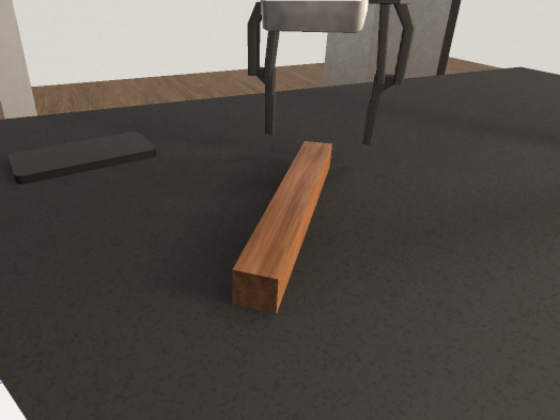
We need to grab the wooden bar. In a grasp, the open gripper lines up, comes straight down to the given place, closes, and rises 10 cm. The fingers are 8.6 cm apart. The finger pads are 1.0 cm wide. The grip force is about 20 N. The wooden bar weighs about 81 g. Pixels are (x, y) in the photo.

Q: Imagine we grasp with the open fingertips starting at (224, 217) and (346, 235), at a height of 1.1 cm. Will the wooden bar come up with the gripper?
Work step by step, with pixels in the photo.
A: Way in: clear.
The fingers overlap it by 1.4 cm from their tips.
Width at the pads: 2.6 cm
Once gripped, the pads press on it head-on.
Weight: about 81 g
Center of mass: (294, 204), 3.0 cm horizontally from the middle of where it's gripped
The pads can hold that.
Answer: Yes.
